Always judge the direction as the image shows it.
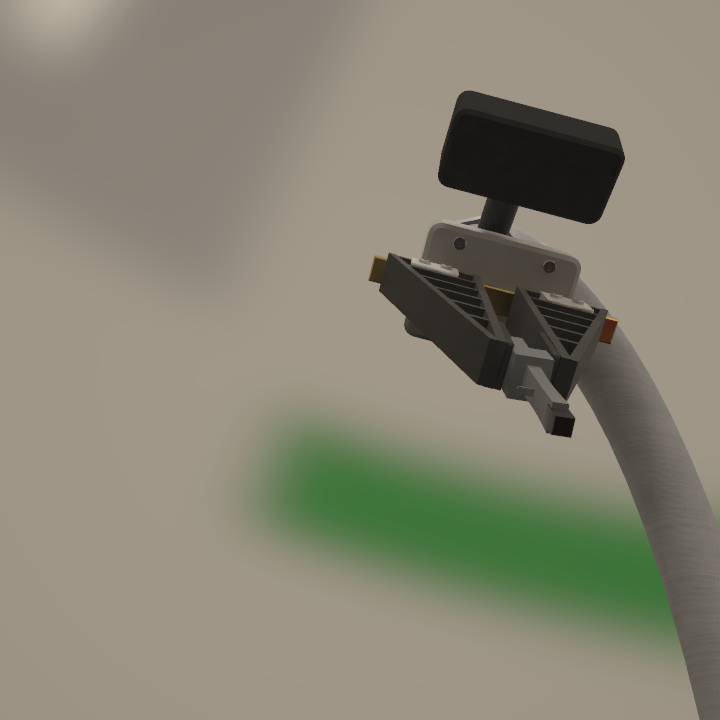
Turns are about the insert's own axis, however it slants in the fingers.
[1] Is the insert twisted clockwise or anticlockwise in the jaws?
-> anticlockwise
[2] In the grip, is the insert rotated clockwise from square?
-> no
